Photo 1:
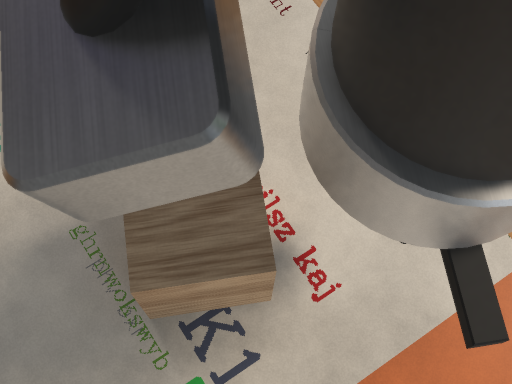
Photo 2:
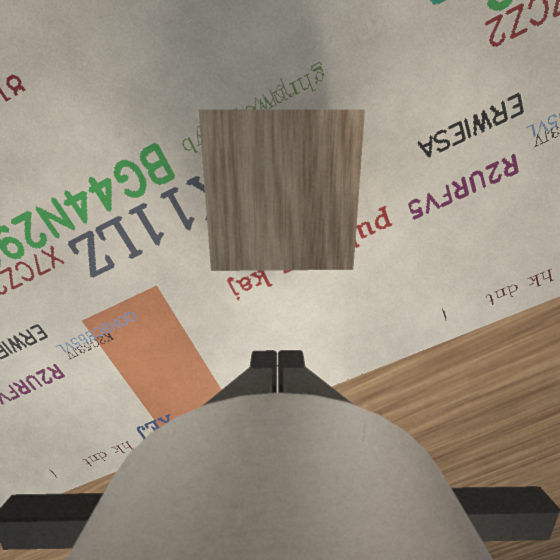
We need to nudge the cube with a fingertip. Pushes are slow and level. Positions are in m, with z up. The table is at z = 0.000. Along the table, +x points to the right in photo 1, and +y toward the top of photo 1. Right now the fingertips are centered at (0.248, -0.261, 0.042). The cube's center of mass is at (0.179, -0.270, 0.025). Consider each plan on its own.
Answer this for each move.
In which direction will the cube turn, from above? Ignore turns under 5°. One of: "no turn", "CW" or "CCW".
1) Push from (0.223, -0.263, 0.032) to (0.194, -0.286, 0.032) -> CW
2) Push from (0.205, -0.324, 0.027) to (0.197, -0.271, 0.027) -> CCW
